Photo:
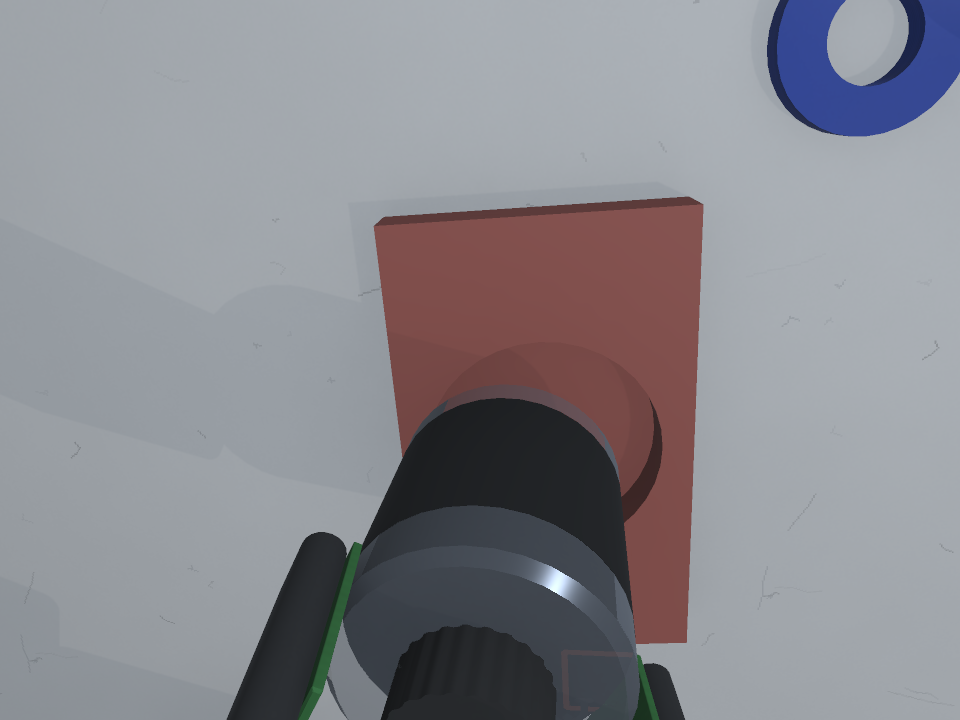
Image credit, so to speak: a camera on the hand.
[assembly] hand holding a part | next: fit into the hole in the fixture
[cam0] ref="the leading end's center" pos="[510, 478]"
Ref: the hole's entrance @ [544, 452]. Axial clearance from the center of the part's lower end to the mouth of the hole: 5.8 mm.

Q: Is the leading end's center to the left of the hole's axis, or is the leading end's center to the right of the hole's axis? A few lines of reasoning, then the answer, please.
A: Leading end at [510, 478], hole at [544, 452]
Gap along the axis ≈ 5.8 mm
Pushed straight in, it lands at [510, 465]
Its miss has a component of 33.8 px to the left
Scale that way ≈ 4.28 px/mm
Offset = 33.8 / 4.28 = 7.9 mm
Answer: Left
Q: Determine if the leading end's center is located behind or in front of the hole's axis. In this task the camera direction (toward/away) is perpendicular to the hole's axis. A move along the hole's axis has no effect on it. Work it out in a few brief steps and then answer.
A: Leading end at [510, 478], hole at [544, 452]
Gap along the axis ≈ 5.8 mm
Pushed straight in, it lands at [510, 465]
Its miss has a component of 11.8 px away from the viewer
Scale that way ≈ 3.8 px/mm
Offset = 11.8 / 3.8 = 3.1 mm
Answer: Behind
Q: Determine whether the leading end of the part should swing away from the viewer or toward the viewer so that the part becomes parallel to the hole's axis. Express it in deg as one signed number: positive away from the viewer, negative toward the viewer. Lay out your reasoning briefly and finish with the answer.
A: Leading end at [510, 478]
50 mm back along its center line: [482, 641]
If it were straight, that would be at [510, 636]
The difference has a component of 5.4 px away from the viewer
At about 4.98 px/mm, that's 5.4 / 4.98 = 1.1 mm
Its back end leans asin(1.1 / 50) = 1° that way, so its leading end points toward the viewer
Answer: 1
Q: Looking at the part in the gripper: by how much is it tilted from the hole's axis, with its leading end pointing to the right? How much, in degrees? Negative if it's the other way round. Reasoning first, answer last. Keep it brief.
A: Leading end at [510, 478]
50 mm back along its center line: [482, 641]
If it were straight, that would be at [510, 636]
The difference has a component of 28.2 px to the left
At about 6.22 px/mm, that's 28.2 / 6.22 = 4.5 mm
Its back end leans asin(4.5 / 50) = 5° that way, so its leading end points to the right
Answer: 5
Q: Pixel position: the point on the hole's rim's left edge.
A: [428, 456]
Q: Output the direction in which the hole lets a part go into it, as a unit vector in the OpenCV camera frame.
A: [0.04, -0.35, 0.94]
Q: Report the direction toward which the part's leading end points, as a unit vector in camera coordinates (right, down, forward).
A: [0.13, -0.37, 0.92]
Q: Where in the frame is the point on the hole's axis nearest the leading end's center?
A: [545, 464]
